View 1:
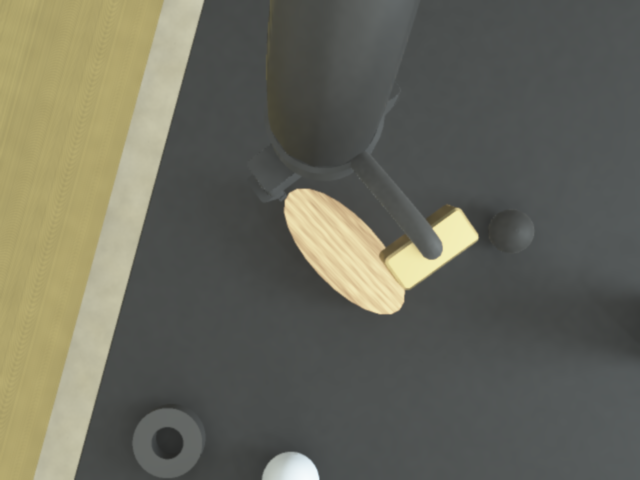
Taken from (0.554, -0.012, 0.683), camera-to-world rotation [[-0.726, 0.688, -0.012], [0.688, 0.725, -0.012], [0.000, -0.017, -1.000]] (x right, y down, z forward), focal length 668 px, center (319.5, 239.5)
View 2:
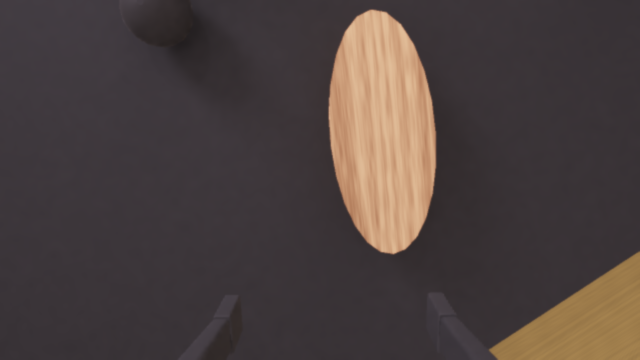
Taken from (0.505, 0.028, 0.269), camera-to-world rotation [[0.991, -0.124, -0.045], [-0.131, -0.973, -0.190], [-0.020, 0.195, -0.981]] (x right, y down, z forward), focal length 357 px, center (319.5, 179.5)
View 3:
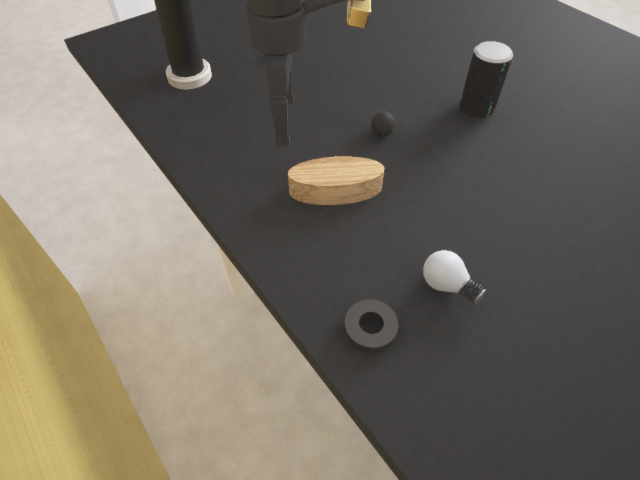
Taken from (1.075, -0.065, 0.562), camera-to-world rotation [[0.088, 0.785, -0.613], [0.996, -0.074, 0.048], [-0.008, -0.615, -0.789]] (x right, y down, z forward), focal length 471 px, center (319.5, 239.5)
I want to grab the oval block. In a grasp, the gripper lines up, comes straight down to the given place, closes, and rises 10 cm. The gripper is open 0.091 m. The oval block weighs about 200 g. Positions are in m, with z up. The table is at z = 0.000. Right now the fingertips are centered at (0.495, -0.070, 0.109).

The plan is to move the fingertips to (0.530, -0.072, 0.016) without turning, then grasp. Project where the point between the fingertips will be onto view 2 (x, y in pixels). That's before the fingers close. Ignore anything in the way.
(378, 239)

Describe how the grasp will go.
It slips out as the fingers close.
